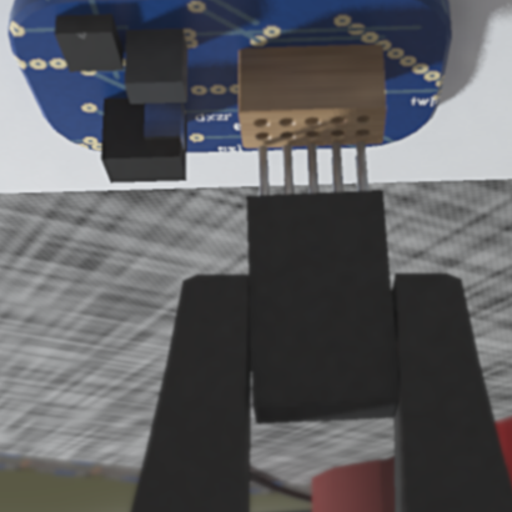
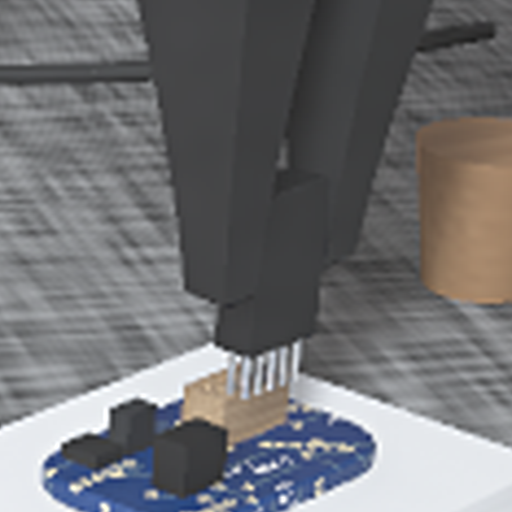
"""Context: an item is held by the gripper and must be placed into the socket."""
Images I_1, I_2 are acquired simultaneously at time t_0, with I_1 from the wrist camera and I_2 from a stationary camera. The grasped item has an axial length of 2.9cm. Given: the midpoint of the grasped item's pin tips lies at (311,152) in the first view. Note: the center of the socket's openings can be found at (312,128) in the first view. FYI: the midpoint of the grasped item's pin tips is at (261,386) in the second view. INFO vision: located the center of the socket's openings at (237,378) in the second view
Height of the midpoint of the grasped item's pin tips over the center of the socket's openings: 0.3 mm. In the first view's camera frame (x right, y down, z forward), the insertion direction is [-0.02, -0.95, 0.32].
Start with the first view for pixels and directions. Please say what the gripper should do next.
Shift the item 4.2 mm towards the camera. Then push it straight in.
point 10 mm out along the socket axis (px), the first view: (315,217)
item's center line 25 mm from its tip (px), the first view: (324,378)
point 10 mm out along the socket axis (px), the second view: (242,309)
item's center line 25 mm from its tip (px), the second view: (276,207)
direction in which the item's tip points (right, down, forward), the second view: [-0.01, 0.92, 0.40]
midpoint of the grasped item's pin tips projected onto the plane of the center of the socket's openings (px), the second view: (261,388)
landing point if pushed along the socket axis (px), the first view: (311,149)
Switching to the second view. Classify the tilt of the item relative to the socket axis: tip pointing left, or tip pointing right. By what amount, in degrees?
0.0°
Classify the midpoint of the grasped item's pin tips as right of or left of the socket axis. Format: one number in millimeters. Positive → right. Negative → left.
+3.3
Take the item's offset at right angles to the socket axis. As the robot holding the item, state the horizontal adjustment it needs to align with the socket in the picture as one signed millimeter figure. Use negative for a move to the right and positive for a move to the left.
+3.3 mm
